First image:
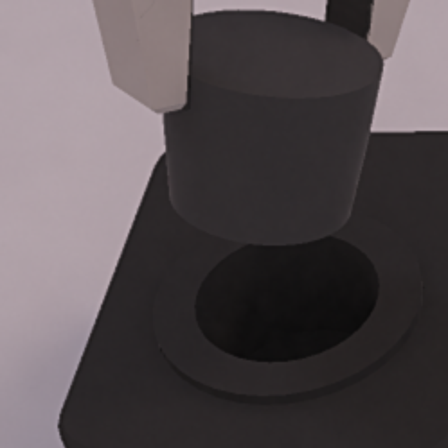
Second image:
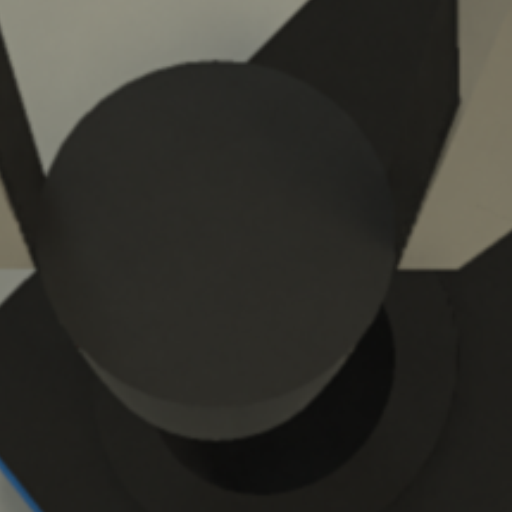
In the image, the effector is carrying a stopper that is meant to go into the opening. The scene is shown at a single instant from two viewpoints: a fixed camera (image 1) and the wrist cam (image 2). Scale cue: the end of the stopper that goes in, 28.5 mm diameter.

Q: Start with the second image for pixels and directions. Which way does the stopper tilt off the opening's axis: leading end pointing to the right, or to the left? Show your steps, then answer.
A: Leading end at [216, 310]
20 mm back along its center line: [216, 241]
If it were straight, that would be at [143, 243]
The difference has a component of 69.3 px to the right
At about 11.09 px/mm, that's 69.3 / 11.09 = 6.2 mm
Its tail end leans asin(6.2 / 20) = 18° that way, so its leading end points to the left
Answer: left
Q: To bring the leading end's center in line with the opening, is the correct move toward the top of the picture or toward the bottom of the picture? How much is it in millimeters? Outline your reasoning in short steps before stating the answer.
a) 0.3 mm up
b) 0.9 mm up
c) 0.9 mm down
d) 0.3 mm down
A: Leading end at [216, 310], opening at [267, 367]
Gap along the axis ≈ 18.4 mm
Pushed straight in, it lands at [267, 358]
Its miss has a component of 8.1 px toward the top of the picture
Scale that way ≈ 8.74 px/mm
Offset = 8.1 / 8.74 = 0.9 mm
Answer: c
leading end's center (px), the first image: [261, 199]
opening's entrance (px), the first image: [286, 294]
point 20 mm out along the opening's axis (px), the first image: [262, 194]
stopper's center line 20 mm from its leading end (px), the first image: [271, 68]
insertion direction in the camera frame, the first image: [0.11, 0.66, 0.74]
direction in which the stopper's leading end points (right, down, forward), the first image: [-0.13, 0.80, 0.59]
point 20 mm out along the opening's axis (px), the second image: [210, 315]
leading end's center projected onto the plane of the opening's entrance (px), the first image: [283, 291]
